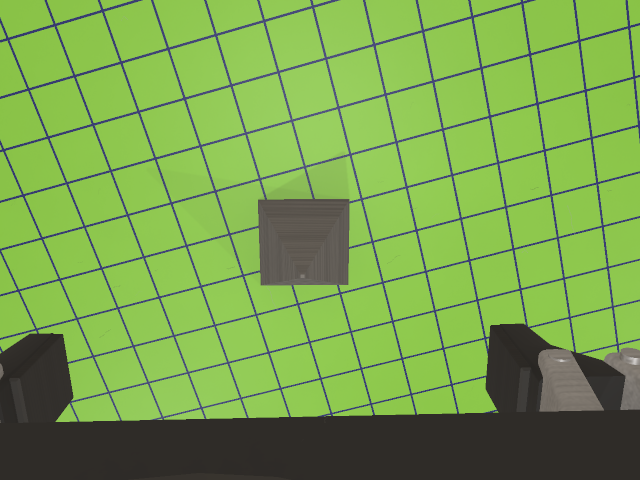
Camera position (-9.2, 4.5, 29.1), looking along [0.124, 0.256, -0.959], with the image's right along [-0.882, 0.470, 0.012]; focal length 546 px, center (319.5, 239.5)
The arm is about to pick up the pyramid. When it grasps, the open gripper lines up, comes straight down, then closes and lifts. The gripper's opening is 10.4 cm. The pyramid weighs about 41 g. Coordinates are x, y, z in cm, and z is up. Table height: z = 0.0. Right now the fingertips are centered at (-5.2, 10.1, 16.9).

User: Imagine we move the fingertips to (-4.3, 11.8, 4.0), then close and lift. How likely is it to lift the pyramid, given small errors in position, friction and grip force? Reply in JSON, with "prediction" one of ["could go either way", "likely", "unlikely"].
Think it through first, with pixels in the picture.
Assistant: Open fingertips: (189, 267) and (403, 263)
Their height above the table: 4.0 cm
Way in: clear.
The fingers overlap it by 1.3 cm from their tips.
Width at the pads: 1.2 cm
Once gripped, the pads press on it about 25° from head-on.
Weight: about 41 g
Center of mass: (303, 250), 0.0 cm horizontally from the middle of where it's gripped
The pads can hold that.
Answer: {"prediction": "likely"}

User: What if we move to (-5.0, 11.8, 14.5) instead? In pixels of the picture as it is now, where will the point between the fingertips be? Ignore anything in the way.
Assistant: (307, 370)

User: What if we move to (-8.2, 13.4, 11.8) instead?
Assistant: (409, 327)
